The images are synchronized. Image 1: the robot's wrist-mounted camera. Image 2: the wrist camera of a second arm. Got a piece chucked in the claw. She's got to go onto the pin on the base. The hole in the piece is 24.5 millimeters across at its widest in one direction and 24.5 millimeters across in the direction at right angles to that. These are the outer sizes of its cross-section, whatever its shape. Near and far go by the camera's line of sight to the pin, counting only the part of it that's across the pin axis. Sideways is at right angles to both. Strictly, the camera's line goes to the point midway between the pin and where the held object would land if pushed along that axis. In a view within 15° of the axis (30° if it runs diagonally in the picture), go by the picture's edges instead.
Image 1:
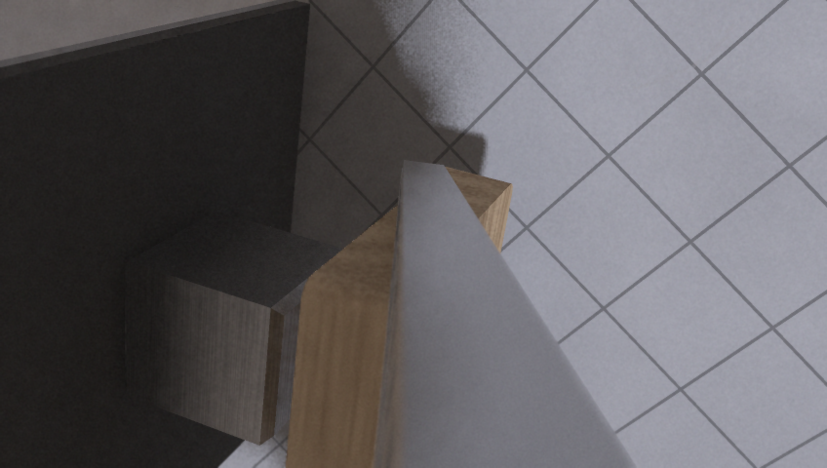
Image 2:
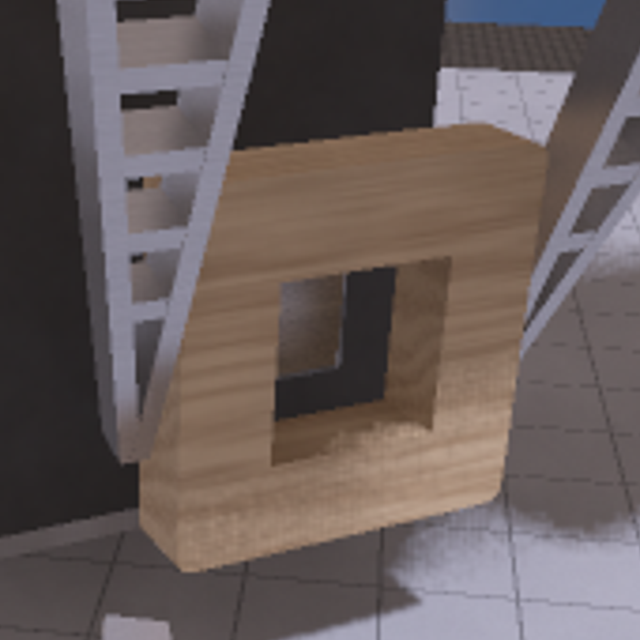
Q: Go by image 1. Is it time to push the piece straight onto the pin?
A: Yes. It's lined up and straight, so guide it straight on.
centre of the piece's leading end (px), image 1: (367,365)
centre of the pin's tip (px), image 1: (311,346)
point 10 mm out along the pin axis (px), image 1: (371,365)
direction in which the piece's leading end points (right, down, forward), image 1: [-0.92, -0.26, 0.28]
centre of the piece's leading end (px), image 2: (313,330)
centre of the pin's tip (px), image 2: (278,307)
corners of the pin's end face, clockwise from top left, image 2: (215,245), (347,226), (336,364), (210,388)
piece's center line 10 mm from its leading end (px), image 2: (354,357)
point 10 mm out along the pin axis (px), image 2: (316,333)
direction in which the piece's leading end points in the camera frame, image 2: [-0.43, -0.45, 0.78]
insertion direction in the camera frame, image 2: [-0.43, -0.45, 0.78]
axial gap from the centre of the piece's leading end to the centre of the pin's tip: 9.4 mm
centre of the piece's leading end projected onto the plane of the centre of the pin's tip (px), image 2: (278,306)
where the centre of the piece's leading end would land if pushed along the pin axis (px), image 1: (311,346)
